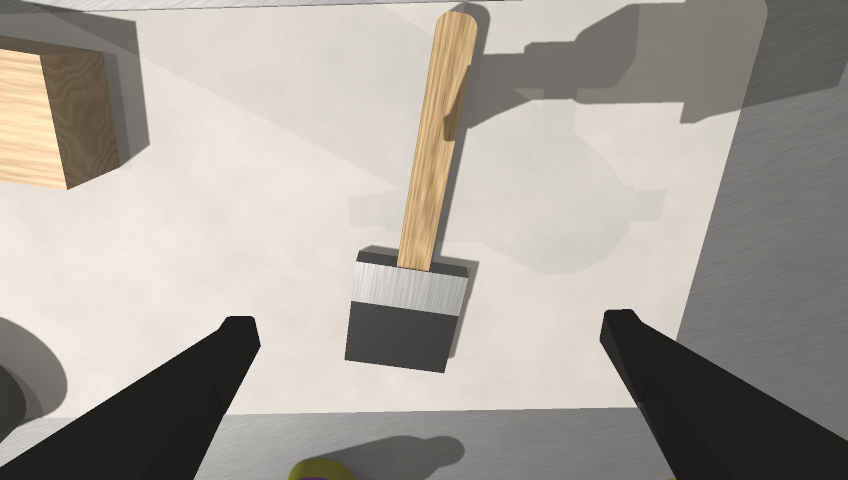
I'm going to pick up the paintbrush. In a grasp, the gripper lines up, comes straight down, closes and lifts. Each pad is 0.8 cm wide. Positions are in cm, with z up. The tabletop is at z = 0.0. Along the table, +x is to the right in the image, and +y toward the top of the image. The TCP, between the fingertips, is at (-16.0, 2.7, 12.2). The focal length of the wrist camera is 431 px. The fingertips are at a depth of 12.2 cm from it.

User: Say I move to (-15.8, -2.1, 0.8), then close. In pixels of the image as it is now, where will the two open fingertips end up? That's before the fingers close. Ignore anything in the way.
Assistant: (344, 275) and (514, 272)

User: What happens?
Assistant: It's held firmly, and lifts cleanly.

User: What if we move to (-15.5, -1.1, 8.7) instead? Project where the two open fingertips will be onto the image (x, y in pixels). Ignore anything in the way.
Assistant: (317, 355) and (563, 351)

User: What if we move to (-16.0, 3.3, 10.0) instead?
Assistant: (279, 273) and (578, 267)

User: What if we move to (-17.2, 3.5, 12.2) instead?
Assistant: (211, 309) and (563, 303)

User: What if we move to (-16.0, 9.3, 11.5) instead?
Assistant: (222, 81) and (639, 72)

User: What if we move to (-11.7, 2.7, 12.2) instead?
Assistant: (409, 331) and (753, 325)

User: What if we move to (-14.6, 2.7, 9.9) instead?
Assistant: (324, 288) and (618, 283)

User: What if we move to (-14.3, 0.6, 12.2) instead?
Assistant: (325, 387) and (645, 382)

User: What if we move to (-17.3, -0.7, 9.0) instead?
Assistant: (268, 350) and (520, 346)
